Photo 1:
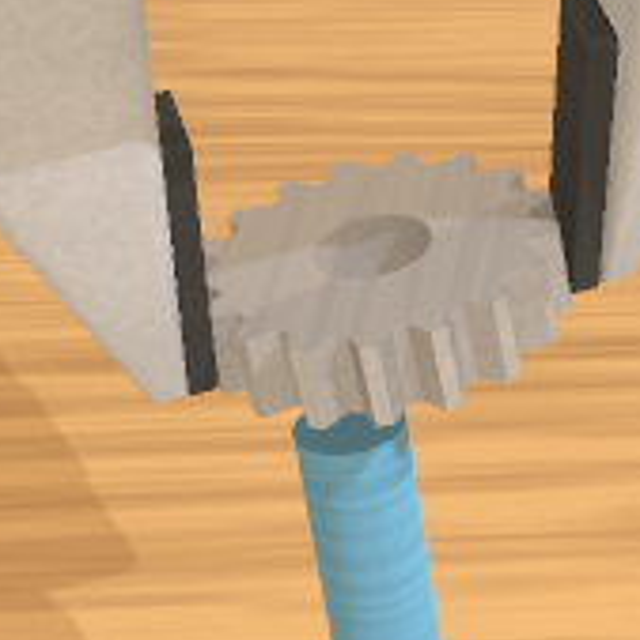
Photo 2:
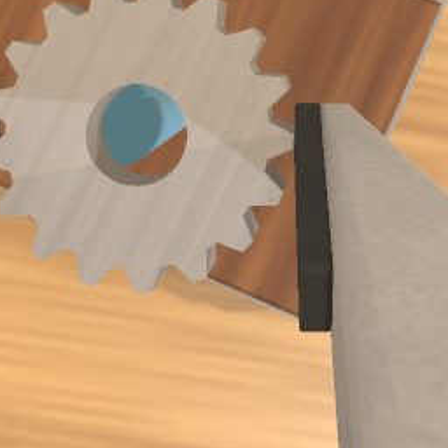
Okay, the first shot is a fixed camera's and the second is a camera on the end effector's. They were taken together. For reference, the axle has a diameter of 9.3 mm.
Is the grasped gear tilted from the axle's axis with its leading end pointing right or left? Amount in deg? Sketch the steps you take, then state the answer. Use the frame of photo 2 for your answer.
Leading end at (150, 127)
10 mm back along its center line: (129, 138)
If it were straight, that would be at (136, 135)
The difference has a component of 6.8 px left
At about 11.14 px/mm, that's 6.8 / 11.14 = 0.6 mm
Its back end leans asin(0.6 / 10) = 3° that way, so its leading end points right
=> 3 degrees right
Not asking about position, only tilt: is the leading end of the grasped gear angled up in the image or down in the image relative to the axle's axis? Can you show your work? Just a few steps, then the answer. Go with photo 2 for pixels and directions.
Leading end at (150, 127)
10 mm back along its center line: (129, 138)
If it were straight, that would be at (136, 135)
The difference has a component of 3.0 px down in the image
At about 11.16 px/mm, that's 3.0 / 11.16 = 0.3 mm
Its back end leans asin(0.3 / 10) = 2° that way, so its leading end points up in the image
=> up
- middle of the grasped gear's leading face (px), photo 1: (388, 321)
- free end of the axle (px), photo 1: (349, 423)
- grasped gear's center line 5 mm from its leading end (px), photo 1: (376, 268)
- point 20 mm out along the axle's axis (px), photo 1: (311, 204)
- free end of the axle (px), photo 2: (116, 123)
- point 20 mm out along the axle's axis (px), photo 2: (82, 136)
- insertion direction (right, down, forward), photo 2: [-0.01, 0.07, 1.00]
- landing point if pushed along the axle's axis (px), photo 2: (159, 122)
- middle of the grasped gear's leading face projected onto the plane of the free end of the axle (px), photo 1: (402, 409)
